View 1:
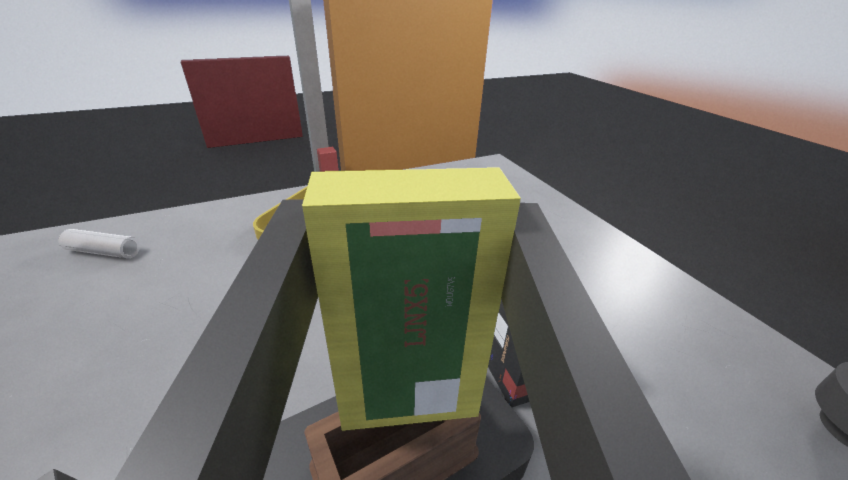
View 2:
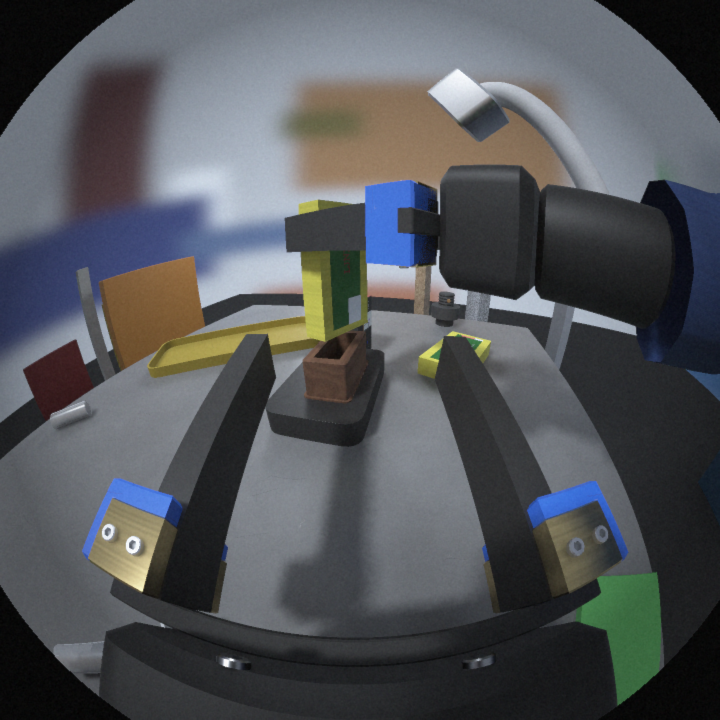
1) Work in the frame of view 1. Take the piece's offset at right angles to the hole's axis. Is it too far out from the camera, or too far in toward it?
Too far out from the camera, 3.0 mm.
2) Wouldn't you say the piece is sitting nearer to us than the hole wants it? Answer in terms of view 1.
No
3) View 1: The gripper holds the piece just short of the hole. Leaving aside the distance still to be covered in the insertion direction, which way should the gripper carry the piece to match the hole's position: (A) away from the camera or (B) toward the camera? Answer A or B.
B
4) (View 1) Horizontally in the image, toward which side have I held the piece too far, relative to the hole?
The right.
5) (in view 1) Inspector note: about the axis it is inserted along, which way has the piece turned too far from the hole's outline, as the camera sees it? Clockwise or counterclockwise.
clockwise
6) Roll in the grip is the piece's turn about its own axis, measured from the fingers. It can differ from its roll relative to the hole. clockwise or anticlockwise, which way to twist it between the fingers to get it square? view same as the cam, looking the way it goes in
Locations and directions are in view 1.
clockwise
